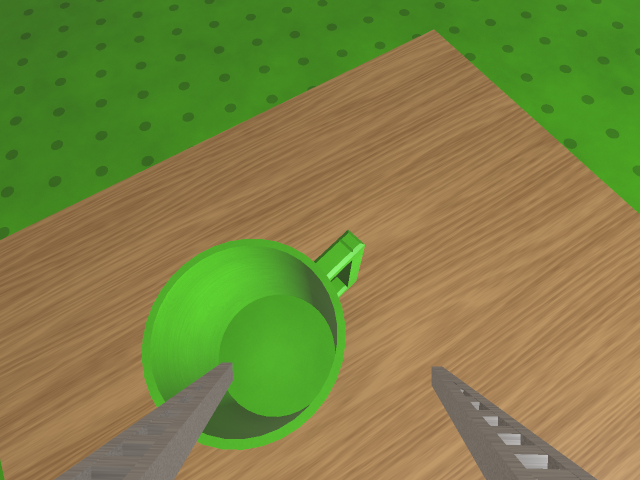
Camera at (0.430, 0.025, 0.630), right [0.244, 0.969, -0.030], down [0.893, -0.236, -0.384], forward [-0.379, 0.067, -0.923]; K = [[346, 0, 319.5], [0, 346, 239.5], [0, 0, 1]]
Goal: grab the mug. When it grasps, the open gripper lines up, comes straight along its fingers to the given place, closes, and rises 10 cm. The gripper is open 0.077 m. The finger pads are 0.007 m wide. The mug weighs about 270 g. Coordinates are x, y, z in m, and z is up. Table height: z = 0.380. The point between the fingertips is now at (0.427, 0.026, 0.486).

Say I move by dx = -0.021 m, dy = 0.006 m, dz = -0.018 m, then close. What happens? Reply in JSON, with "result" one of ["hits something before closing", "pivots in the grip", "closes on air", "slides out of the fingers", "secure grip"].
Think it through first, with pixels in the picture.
Open fingertips: (248, 322) and (415, 325)
Their height above the table: 0.088 m
Way in: clear.
The fingers overlap it by 0.015 m from their tips.
Width at the pads: 0.004 m
Once gripped, the pads press on it head-on.
Weight: about 270 g
Center of mass: (274, 338)
The pads can hold that.
Answer: {"result": "secure grip"}
